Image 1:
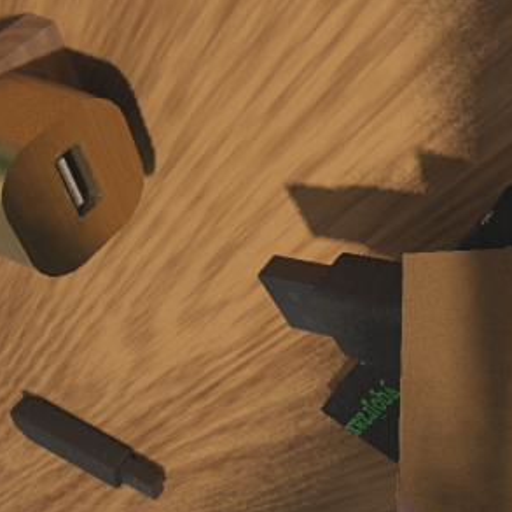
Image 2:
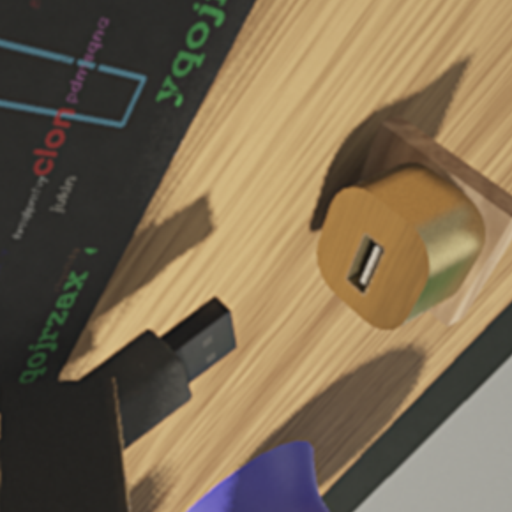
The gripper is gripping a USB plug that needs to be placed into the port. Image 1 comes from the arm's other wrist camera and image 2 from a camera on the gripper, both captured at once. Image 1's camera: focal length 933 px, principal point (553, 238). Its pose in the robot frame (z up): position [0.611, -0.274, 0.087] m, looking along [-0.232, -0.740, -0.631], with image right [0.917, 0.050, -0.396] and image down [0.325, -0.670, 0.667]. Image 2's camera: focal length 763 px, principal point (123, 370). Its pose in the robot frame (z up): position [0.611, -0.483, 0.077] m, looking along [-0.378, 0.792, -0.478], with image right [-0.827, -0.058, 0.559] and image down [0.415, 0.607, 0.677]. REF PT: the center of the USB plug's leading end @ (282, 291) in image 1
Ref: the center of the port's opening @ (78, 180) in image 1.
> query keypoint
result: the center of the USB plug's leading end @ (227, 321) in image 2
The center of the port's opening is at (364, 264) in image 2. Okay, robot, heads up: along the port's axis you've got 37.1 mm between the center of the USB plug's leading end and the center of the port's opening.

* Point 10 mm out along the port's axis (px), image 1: (130, 201)
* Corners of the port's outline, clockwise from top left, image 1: (53, 161), (77, 141), (102, 198), (80, 218)
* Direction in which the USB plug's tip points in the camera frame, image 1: [-0.88, -0.13, 0.46]
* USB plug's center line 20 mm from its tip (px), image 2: (134, 391)
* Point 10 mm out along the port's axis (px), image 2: (327, 283)
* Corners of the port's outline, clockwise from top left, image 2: (365, 233), (384, 249), (363, 294), (346, 279)
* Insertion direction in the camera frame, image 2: [0.83, -0.42, 0.38]
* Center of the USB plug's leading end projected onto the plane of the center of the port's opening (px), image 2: (379, 244)
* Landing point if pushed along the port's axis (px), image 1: (86, 213)

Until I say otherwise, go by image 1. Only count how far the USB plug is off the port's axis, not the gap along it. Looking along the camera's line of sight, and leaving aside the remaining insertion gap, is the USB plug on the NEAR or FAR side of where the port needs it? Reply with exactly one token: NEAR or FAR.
FAR

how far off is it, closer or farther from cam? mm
farther, 4.7 mm

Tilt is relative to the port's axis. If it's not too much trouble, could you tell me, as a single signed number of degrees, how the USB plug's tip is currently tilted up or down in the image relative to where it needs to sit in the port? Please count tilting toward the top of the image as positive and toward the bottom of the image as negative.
-8°

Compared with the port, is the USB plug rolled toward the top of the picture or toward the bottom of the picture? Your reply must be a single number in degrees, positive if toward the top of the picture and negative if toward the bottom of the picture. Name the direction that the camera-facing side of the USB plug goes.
-3

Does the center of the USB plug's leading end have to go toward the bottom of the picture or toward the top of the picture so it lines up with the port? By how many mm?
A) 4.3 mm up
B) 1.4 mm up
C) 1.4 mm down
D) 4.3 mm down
A

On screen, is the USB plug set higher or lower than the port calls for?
lower

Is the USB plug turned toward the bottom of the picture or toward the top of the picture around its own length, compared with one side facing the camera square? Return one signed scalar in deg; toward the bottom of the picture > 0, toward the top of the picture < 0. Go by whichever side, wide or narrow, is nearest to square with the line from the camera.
-34

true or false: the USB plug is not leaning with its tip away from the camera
false

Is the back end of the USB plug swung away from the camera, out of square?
No
